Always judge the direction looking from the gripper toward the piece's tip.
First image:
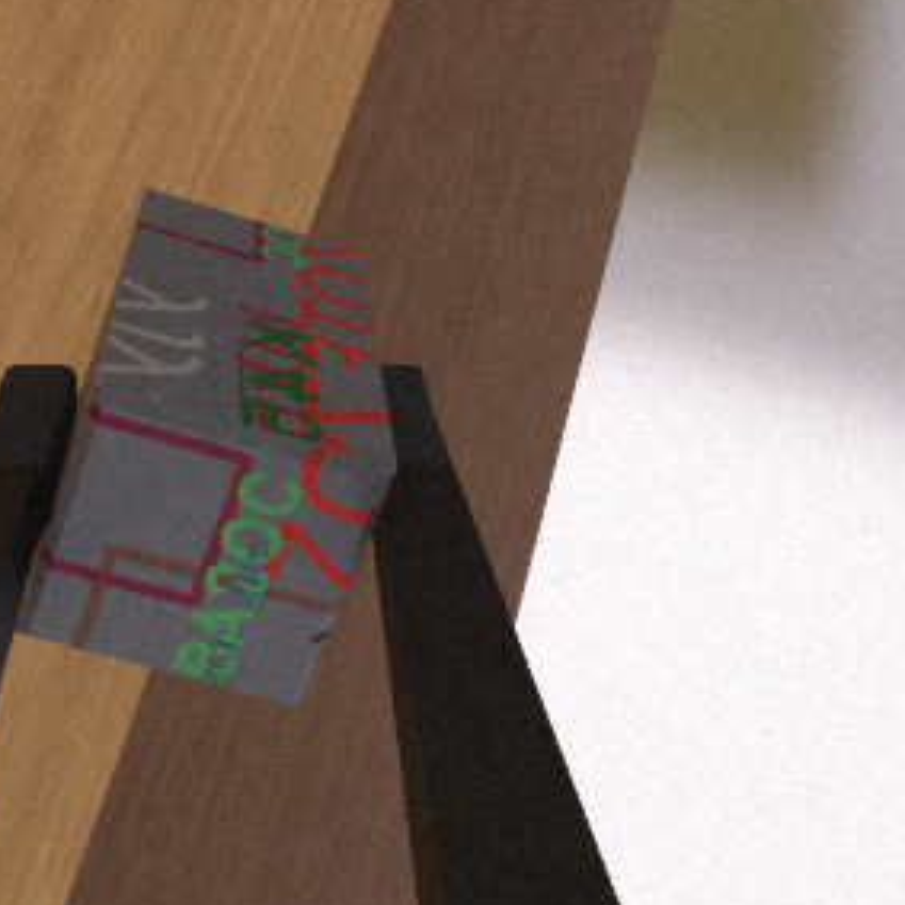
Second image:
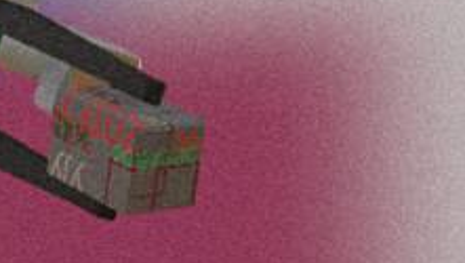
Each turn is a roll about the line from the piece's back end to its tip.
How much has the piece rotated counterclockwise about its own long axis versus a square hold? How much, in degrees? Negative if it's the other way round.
-18
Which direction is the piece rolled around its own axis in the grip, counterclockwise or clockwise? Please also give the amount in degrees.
Clockwise, 18°
